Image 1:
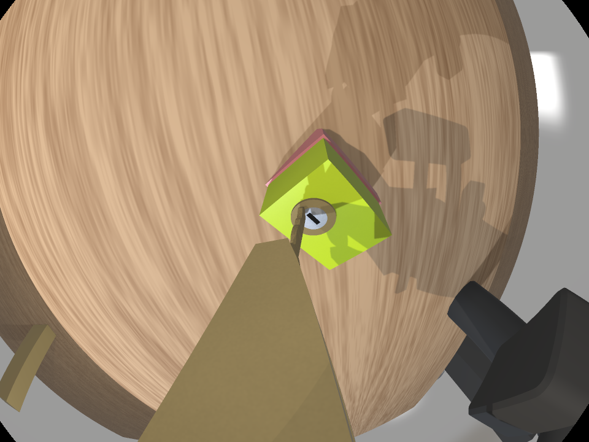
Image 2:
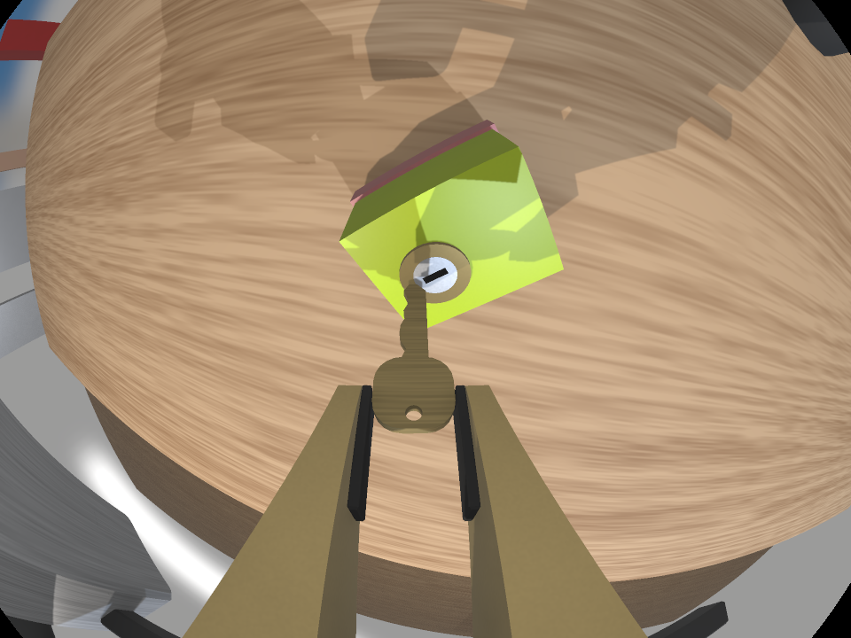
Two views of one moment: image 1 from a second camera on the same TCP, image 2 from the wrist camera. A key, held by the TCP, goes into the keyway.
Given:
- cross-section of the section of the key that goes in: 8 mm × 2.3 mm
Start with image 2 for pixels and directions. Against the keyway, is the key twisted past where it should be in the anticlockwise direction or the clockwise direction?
clockwise
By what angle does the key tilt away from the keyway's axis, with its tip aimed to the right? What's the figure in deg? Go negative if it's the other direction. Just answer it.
0
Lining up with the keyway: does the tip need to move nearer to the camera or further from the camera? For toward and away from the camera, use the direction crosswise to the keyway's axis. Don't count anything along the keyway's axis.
nearer
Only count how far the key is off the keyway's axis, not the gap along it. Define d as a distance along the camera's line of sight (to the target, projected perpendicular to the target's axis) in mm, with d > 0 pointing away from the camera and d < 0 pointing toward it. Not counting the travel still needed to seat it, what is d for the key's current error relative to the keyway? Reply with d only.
3.8
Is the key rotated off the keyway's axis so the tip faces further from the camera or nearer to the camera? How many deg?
6 degrees nearer
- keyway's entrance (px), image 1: [313, 218]
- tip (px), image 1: [302, 209]
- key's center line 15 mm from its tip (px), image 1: [297, 229]
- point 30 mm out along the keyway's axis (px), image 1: [314, 265]
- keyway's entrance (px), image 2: [435, 275]
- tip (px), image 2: [413, 286]
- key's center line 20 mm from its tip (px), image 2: [413, 335]
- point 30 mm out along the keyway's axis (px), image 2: [441, 345]
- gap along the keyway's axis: 0.3 mm
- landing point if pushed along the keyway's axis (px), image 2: [413, 286]
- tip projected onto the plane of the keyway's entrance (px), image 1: [302, 208]
